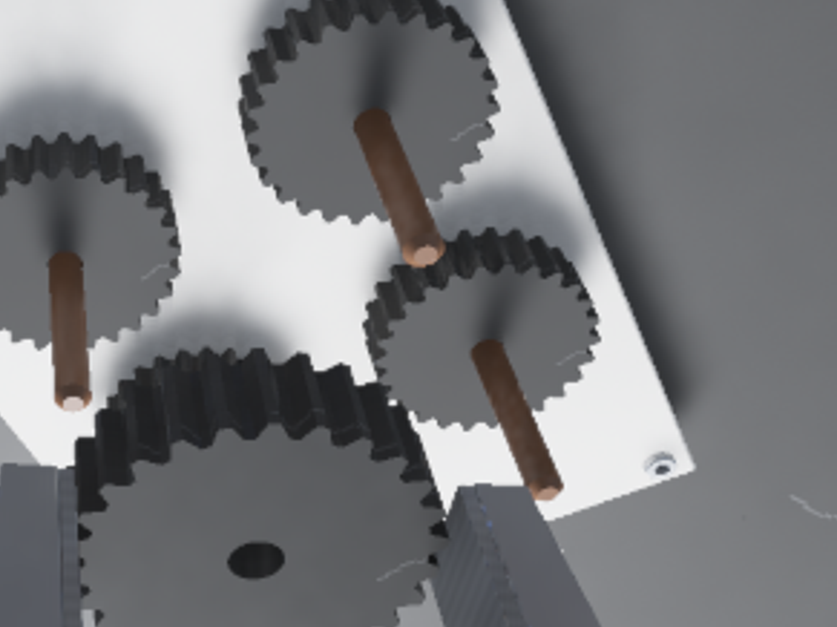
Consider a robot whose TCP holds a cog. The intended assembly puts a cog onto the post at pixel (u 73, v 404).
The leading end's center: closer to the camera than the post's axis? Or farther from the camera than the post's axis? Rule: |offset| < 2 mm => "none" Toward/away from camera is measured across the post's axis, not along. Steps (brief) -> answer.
Leading end at [241, 483], post at [73, 404]
Gap along the axis ≈ 38.9 mm
Pushed straight on, it lands at [197, 244]
Its miss has a component of 145.6 px closer to the camera
Scale that way ≈ 5.96 px/mm
Offset = 145.6 / 5.96 = 24.4 mm
Final answer: closer
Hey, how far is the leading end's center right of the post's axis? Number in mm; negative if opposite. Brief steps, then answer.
Leading end at [241, 483], post at [73, 404]
Gap along the axis ≈ 38.9 mm
Pushed straight on, it lands at [197, 244]
Its miss has a component of 141.0 px right
Scale that way ≈ 7.88 px/mm
Offset = 141.0 / 7.88 = 17.9 mm
Final answer: +17.9
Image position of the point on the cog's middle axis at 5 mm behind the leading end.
[249, 522]
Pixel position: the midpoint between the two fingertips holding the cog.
[255, 518]
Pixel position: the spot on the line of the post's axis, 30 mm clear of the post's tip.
[83, 585]
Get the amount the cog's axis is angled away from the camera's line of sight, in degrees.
48 degrees
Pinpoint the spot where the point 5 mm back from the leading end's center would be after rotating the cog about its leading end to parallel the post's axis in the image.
[249, 522]
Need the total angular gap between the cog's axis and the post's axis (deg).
0 degrees
